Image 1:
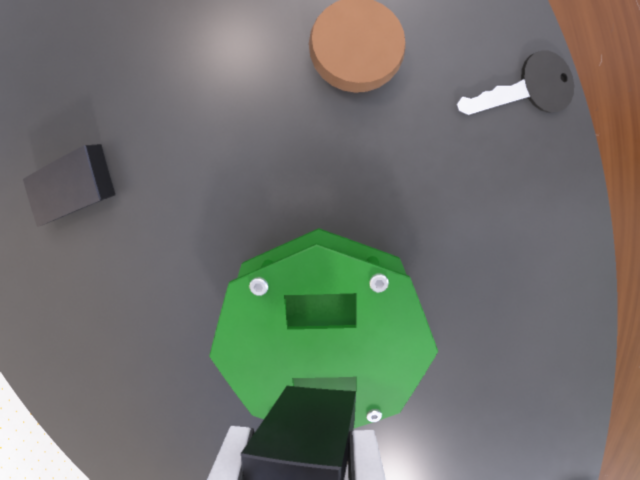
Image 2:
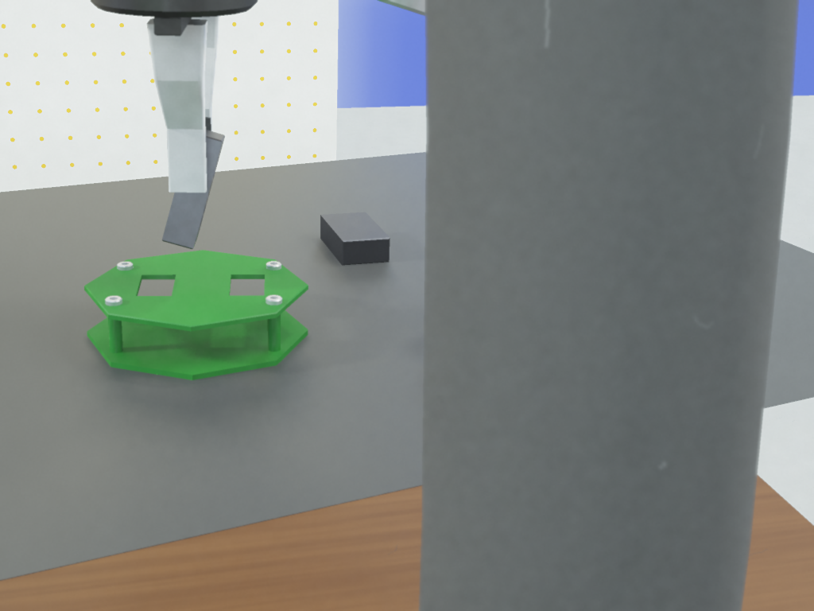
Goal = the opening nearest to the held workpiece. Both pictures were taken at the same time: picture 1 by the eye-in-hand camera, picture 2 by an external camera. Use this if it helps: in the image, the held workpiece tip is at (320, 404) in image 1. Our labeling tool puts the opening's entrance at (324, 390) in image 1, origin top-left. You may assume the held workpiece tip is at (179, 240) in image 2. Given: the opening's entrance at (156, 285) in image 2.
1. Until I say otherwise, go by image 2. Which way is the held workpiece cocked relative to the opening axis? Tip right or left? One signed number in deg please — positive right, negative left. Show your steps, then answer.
Tip at (179, 240)
30 mm back along its center line: (199, 166)
If it were straight, that would be at (177, 165)
The difference has a component of 22.5 px right
At about 2.64 px/mm, that's 22.5 / 2.64 = 8.5 mm
Its tail end leans asin(8.5 / 30) = 16° that way, so its tip points left
Answer: -16
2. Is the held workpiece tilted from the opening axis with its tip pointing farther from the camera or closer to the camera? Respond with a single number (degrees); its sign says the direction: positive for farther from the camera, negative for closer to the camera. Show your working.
If it were straight, the held workpiece would be seen about 72° from end-on
It's seen about 79° from end-on
Its tail end leans 79 - 72 = 7° farther from the camera, so its tip points closer to the camera
Answer: -7
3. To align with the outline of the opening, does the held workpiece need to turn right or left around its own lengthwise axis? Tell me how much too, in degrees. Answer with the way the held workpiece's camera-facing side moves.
2° right
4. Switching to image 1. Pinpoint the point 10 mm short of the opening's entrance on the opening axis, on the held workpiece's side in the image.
(324, 407)
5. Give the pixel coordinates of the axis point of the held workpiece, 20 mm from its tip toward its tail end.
(309, 433)
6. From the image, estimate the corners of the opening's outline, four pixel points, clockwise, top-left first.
(292, 377), (356, 376), (356, 402), (295, 403)
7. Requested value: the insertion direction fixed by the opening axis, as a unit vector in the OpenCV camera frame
[0.03, -0.28, 0.96]
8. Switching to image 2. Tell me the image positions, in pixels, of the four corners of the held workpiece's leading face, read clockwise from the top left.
(168, 231), (195, 239), (191, 249), (162, 241)
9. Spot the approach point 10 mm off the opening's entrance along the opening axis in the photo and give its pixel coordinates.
(155, 261)
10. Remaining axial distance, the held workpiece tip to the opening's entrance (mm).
18.4 mm
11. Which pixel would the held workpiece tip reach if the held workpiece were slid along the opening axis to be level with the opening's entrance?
(181, 284)
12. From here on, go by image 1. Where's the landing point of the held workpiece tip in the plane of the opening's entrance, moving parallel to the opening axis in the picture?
(322, 371)
